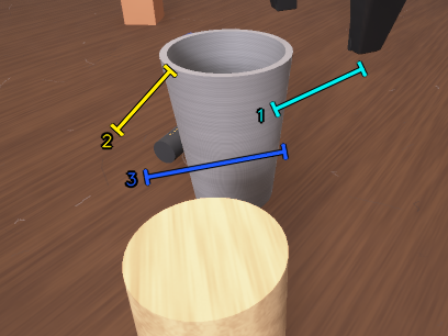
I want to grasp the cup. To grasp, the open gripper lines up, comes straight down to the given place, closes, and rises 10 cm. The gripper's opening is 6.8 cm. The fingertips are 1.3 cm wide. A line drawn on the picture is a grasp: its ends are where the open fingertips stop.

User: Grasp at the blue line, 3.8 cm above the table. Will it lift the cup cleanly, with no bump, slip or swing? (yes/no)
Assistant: no
